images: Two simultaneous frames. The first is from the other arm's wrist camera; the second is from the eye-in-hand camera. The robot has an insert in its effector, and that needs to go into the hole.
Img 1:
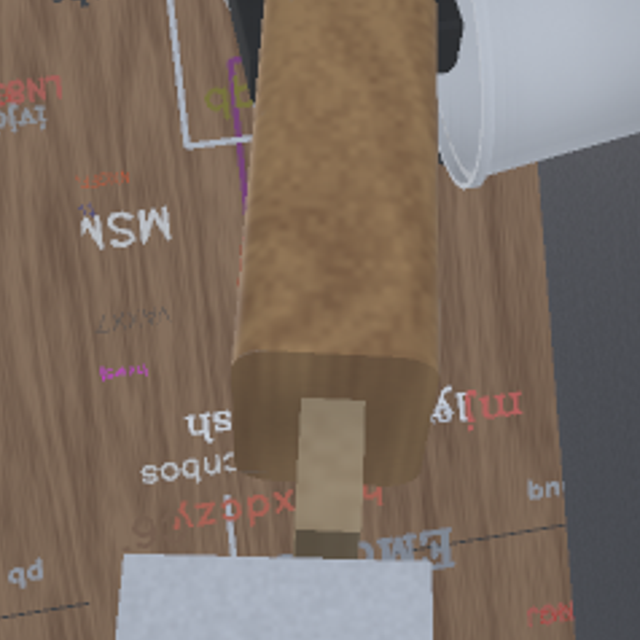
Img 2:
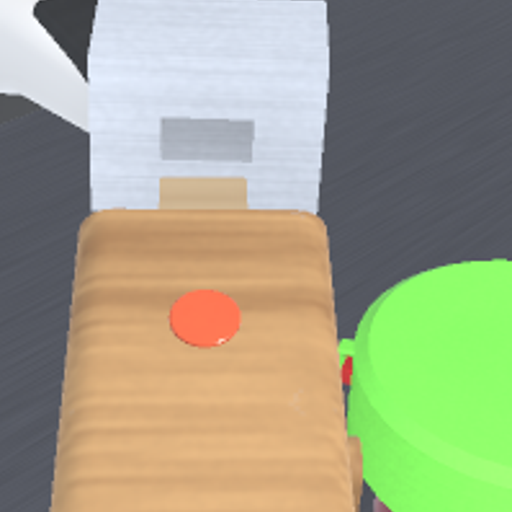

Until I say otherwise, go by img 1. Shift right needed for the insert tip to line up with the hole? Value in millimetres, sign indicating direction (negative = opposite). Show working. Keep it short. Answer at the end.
Tip at (325, 552), hole at (276, 610)
Gap along the axis ≈ 3.2 mm
Pushed straight in, it lands at (324, 611)
Its miss has a component of 48.4 px right
Scale that way ≈ 18.56 px/mm
Offset = 48.4 / 18.56 = 2.6 mm
So: -2.6
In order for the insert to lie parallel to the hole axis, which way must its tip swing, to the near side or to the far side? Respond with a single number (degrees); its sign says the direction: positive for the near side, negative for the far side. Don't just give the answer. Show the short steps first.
Tip at (325, 552)
30 mm back along its center line: (344, 114)
If it were straight, that would be at (333, 103)
The difference has a component of 10.2 px to the far side
At about 8.35 px/mm, that's 10.2 / 8.35 = 1.2 mm
Its tail end leans asin(1.2 / 30) = 2° that way, so its tip points to the near side
So: -2
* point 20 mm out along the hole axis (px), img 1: (288, 278)
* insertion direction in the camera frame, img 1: [-0.01, 0.80, -0.60]
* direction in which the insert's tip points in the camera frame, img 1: [-0.03, 0.78, -0.63]
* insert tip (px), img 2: (202, 193)
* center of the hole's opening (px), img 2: (206, 140)
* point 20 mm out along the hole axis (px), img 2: (195, 340)
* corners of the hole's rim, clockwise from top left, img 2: (160, 117), (253, 120), (251, 162), (160, 159)
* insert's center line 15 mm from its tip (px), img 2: (202, 350)
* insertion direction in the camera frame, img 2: [-0.03, -0.52, 0.85]
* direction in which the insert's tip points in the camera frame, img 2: [-0.06, -0.54, 0.84]
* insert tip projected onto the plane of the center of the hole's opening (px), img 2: (204, 166)
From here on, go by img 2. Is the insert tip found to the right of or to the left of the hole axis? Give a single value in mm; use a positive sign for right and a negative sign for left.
-0.1
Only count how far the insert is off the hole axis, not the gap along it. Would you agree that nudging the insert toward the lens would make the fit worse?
No
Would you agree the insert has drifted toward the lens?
No
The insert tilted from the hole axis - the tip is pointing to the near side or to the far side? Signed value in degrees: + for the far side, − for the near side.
-1
